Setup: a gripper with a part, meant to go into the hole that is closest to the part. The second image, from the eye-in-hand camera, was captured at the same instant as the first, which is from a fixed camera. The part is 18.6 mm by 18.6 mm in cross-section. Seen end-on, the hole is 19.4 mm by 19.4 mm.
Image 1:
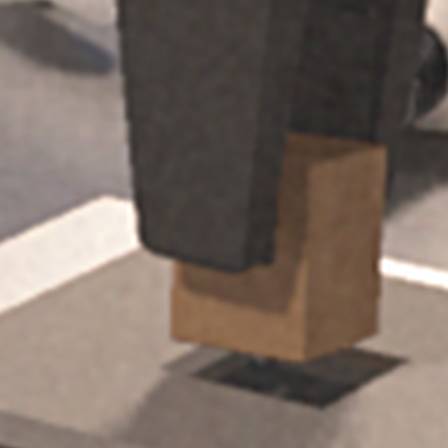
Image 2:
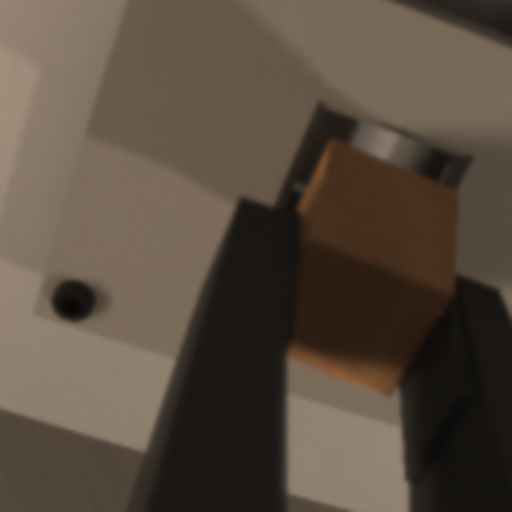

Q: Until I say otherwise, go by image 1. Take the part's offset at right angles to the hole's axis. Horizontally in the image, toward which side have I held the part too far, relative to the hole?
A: The left.

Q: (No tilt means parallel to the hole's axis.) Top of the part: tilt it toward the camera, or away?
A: Toward

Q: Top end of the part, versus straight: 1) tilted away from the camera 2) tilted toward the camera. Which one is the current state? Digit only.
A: 1
